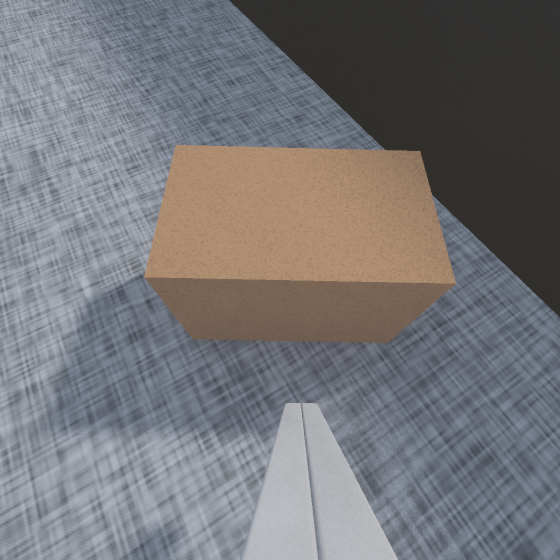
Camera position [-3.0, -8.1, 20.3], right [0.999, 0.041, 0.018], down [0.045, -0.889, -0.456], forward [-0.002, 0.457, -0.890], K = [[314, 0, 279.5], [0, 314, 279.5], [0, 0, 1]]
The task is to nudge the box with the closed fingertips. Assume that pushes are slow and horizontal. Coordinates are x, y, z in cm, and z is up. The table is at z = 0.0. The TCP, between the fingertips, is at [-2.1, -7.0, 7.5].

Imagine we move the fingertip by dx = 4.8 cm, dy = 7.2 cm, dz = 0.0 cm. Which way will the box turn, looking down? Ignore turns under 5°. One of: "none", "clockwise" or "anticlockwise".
anticlockwise

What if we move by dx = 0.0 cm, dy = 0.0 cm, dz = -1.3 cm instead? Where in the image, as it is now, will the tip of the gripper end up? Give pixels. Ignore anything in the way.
[297, 413]

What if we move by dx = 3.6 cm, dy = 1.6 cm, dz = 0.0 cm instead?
[391, 371]

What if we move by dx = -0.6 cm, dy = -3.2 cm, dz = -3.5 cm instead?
[278, 498]
